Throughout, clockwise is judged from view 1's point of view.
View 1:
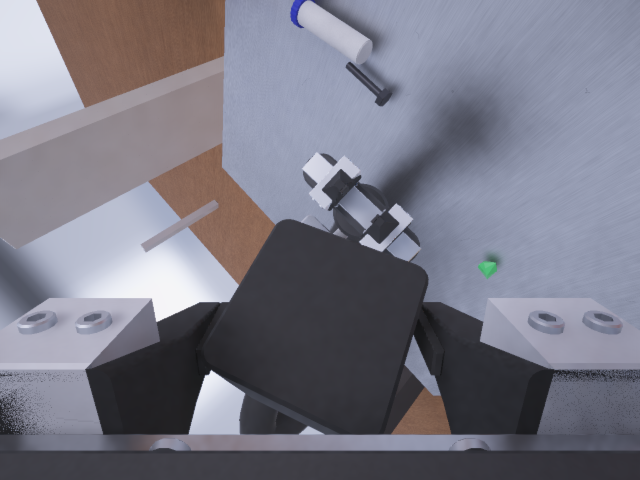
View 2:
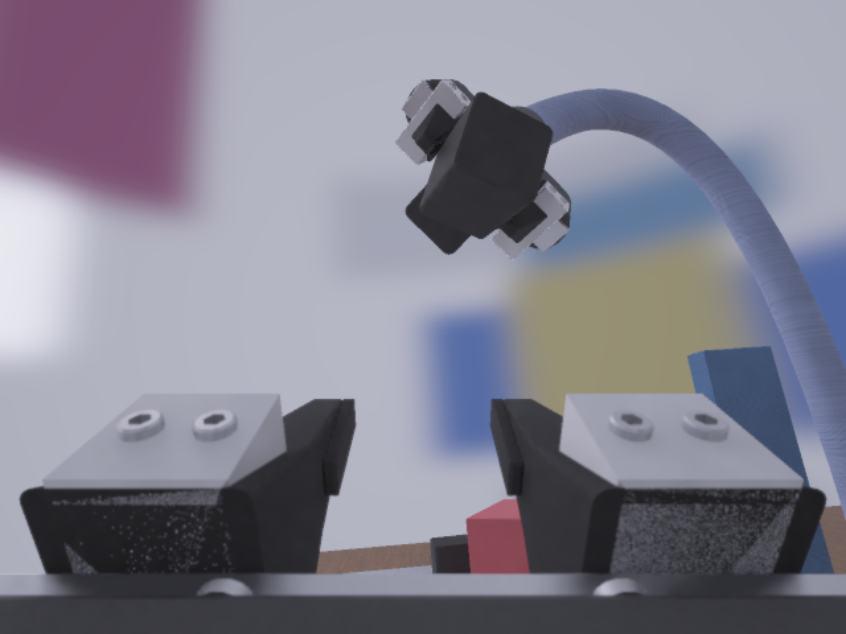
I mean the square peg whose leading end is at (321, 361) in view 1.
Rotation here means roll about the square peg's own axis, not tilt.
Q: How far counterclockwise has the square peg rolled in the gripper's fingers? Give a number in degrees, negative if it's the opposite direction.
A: -24
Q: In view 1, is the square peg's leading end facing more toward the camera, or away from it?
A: away
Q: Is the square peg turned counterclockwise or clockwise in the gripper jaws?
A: clockwise
